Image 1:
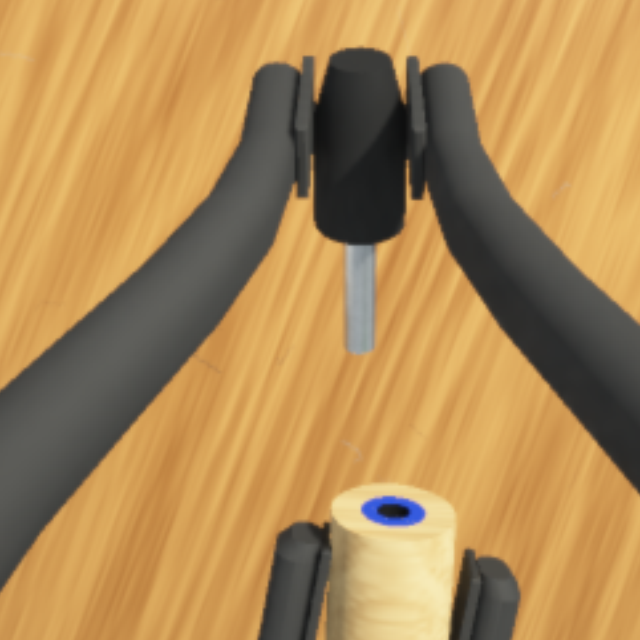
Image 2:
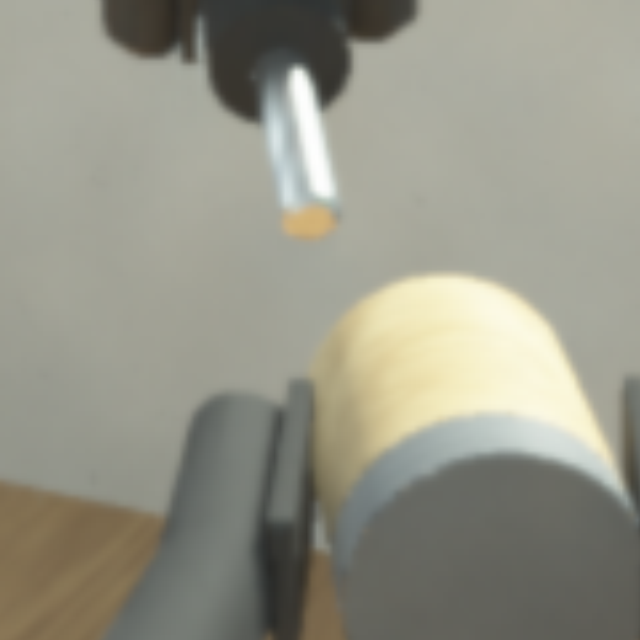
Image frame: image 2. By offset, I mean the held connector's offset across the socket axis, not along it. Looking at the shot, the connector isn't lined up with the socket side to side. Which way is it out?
Left

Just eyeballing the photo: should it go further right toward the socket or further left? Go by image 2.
It should go further right.

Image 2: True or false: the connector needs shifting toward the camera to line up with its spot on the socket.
False

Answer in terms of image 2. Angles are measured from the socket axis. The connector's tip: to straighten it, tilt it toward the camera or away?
Toward, by 19°.

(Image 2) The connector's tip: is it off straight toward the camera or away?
Away, by 19°.
